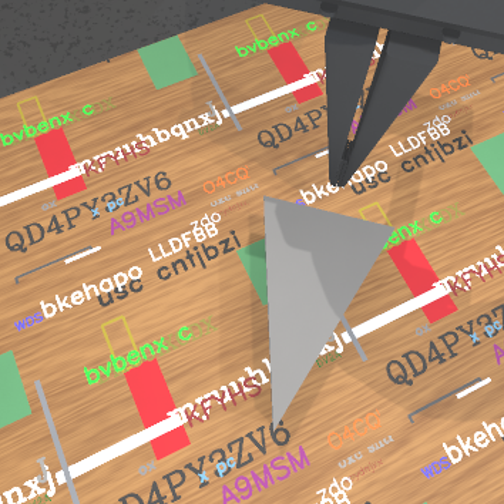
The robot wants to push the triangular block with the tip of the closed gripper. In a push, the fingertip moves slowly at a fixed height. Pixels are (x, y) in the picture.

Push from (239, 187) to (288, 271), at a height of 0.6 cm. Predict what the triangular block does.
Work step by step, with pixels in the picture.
In the picture, it goes mostly down.
The center of mass is at (307, 290). Projected to the push's height, it's at (304, 298).
The push's line passes through the center of mass.
Pushing down, through the center of mass, slides it with almost no turn.
Answer: It slides along with almost no turn.
